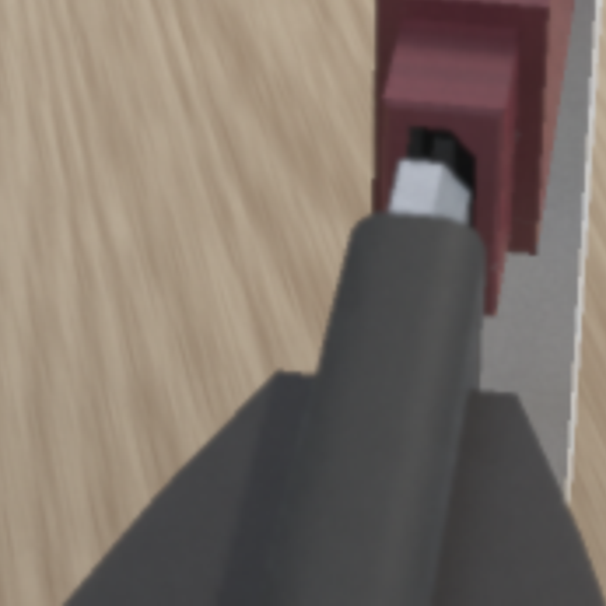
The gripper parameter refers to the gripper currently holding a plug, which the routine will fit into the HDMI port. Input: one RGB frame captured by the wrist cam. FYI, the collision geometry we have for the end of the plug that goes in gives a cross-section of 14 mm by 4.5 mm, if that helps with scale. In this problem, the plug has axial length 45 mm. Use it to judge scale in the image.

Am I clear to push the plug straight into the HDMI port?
Yes. It's lined up and straight, so guide it straight in.
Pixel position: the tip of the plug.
(433, 246)
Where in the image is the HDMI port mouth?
(440, 213)
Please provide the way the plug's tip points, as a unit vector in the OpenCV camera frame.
[0.10, -0.47, 0.88]
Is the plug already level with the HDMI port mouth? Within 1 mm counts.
no
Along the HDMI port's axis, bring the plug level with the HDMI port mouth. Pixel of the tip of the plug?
(440, 213)
